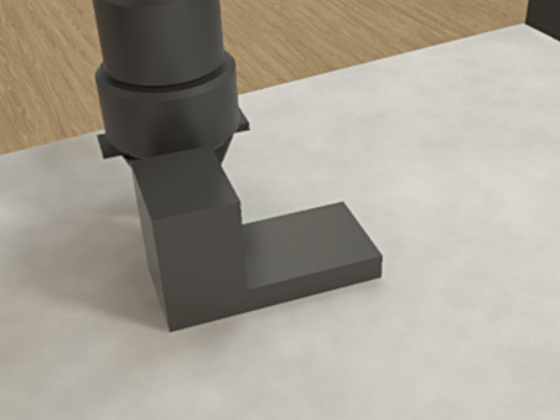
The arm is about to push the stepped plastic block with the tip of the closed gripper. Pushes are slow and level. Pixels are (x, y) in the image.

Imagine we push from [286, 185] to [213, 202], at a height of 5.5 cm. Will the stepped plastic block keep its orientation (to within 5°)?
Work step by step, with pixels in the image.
In the image, it goes mostly left.
The center of mass is at [222, 242]. Projected to the push's height, it's at [218, 201].
The push's line passes through the center of mass.
Pushing left, through the center of mass, slides it with almost no turn.
Answer: Yes.
